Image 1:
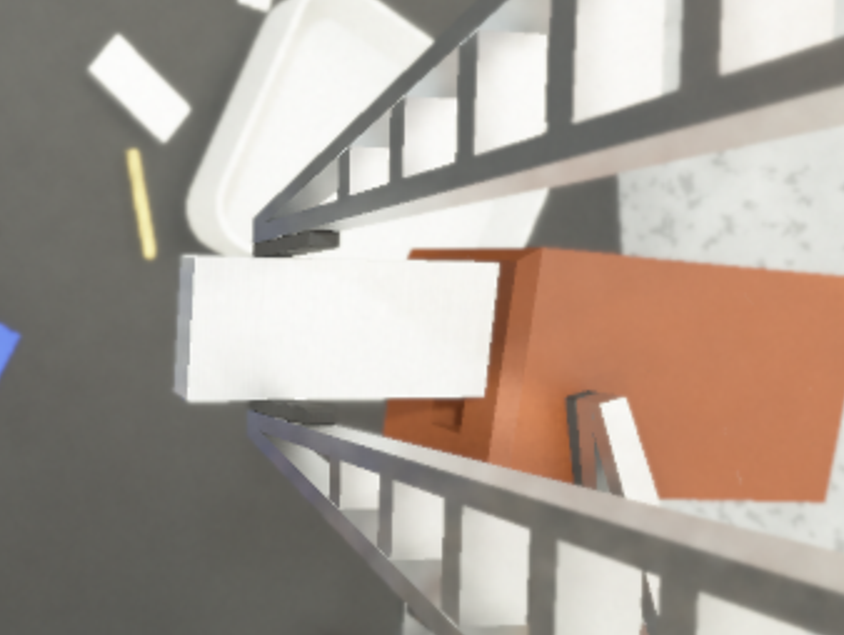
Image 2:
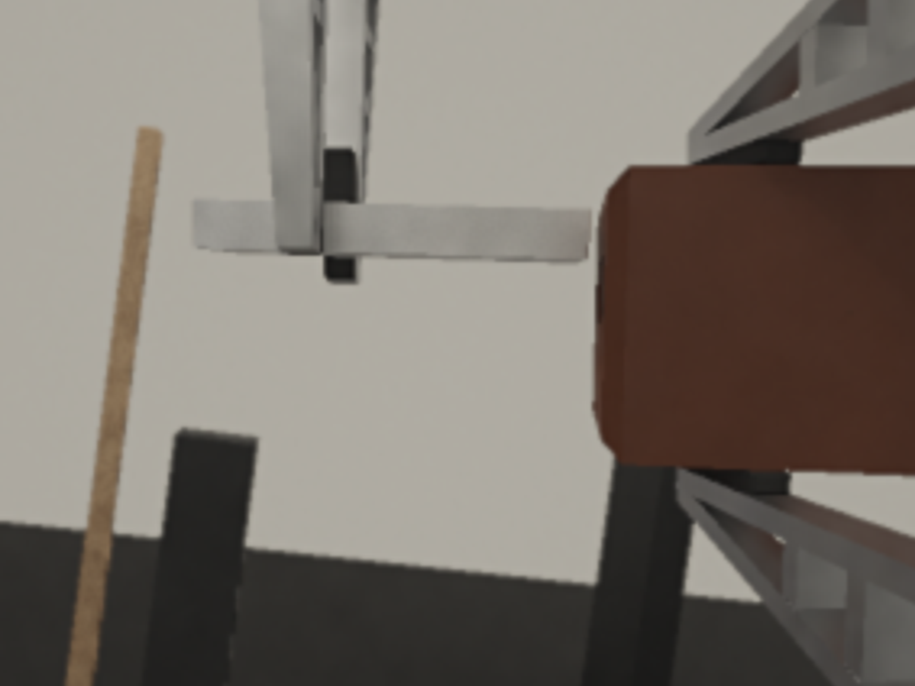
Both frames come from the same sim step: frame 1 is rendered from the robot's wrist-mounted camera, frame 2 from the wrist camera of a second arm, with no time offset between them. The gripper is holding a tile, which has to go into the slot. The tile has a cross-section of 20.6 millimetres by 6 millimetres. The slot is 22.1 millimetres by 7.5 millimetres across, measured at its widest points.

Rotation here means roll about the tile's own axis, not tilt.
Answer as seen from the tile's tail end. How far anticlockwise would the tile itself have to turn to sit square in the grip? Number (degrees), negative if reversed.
7

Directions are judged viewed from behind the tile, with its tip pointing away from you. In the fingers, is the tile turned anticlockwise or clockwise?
clockwise

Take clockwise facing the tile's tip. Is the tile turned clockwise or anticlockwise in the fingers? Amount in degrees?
anticlockwise, 7°

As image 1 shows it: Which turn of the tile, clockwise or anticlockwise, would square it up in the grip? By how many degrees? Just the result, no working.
anticlockwise, 7°
